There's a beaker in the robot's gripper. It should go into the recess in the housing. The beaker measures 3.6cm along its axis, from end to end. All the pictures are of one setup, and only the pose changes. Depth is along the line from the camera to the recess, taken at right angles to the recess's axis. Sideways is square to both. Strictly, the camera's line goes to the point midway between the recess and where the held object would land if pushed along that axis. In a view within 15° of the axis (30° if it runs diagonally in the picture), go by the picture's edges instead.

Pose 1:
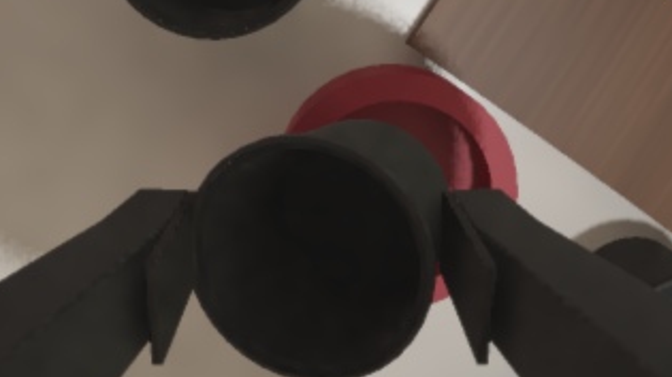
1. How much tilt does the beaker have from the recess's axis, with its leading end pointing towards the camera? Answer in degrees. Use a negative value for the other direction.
-6
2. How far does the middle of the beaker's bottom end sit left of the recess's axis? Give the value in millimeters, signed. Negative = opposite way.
7
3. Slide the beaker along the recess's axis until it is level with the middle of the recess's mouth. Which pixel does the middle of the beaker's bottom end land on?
[361, 197]

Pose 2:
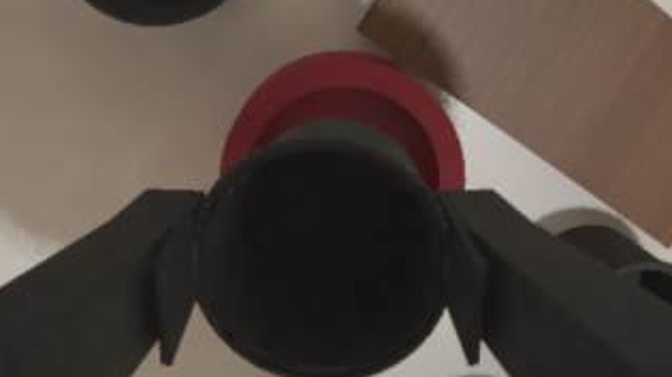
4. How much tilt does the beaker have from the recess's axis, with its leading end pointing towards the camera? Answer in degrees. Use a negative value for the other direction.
-1
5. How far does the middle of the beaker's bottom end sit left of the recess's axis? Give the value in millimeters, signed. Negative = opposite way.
2
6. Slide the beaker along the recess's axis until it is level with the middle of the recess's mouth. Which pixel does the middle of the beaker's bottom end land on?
[333, 192]

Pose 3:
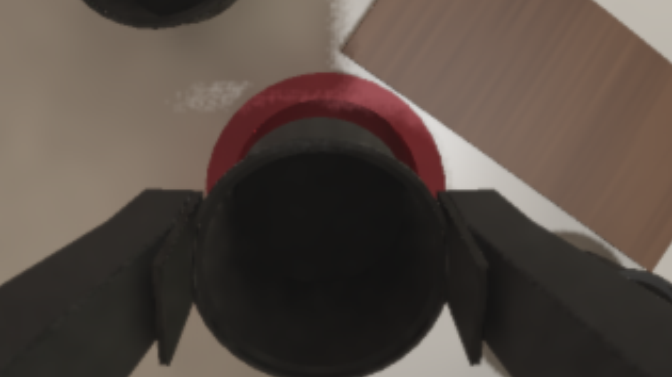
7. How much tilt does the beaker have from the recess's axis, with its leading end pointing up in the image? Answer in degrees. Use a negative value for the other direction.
7
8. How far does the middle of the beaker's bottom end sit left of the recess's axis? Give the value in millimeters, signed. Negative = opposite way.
1
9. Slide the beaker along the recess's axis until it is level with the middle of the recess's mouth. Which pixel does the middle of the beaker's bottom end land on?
[319, 195]

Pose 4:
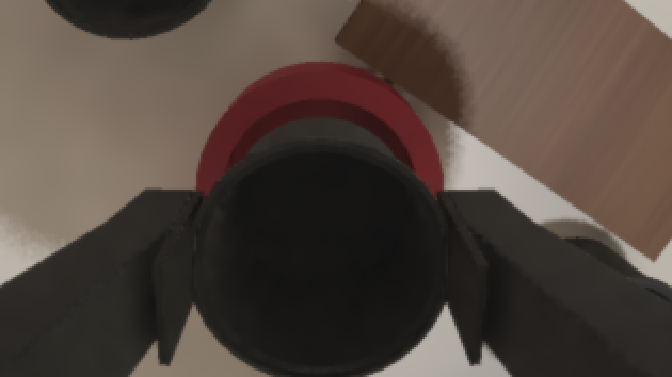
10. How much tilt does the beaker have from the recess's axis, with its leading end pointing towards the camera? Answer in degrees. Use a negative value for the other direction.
0
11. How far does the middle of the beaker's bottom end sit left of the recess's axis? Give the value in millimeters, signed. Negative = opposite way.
0
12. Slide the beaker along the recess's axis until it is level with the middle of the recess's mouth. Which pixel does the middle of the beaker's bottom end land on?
[319, 195]

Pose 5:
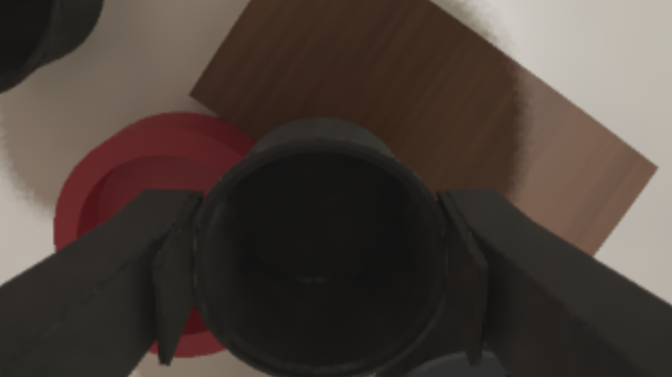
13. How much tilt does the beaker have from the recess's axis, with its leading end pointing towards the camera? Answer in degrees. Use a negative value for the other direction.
-1
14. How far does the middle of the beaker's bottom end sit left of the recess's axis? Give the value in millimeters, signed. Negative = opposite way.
-26
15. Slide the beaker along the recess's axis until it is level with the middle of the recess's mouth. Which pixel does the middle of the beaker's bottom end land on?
[320, 202]

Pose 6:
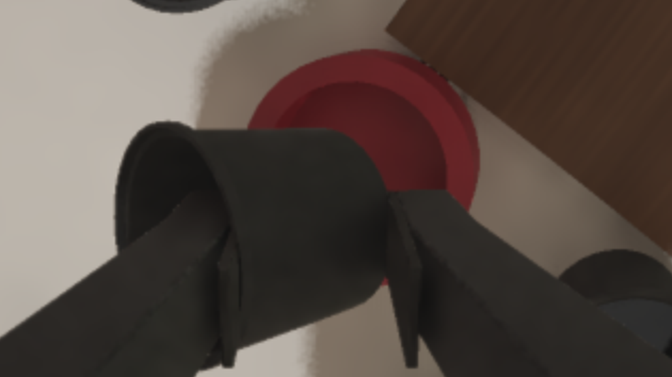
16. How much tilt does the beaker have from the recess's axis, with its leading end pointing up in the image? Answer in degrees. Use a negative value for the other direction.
-3
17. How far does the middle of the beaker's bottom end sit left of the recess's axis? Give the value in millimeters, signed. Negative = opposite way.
0
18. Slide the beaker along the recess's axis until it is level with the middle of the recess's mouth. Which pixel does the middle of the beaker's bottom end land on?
[351, 194]

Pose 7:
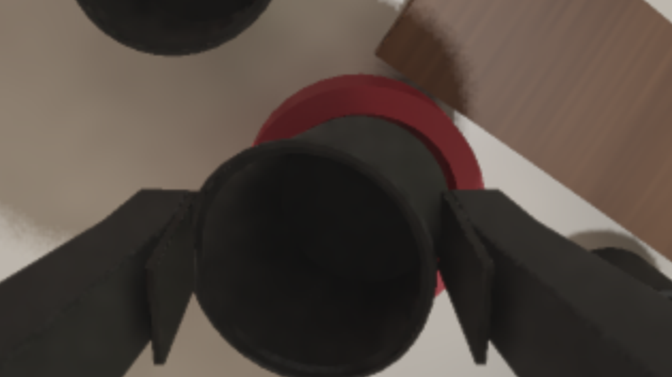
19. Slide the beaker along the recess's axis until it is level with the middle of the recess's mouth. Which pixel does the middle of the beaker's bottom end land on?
[360, 194]

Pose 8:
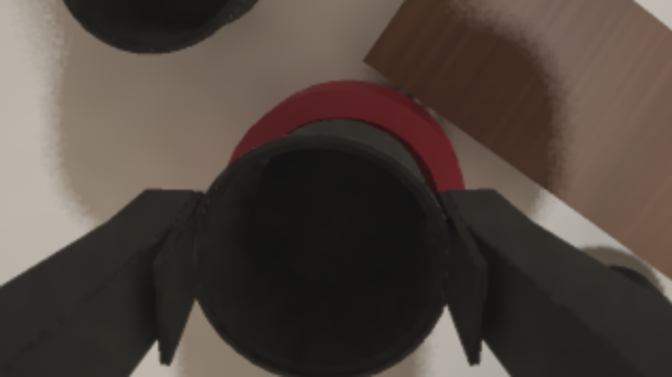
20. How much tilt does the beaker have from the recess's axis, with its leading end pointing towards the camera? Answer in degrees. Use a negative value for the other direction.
0
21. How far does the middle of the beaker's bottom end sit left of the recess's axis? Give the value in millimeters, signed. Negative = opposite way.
1
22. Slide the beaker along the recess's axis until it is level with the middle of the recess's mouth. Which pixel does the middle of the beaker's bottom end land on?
[341, 199]
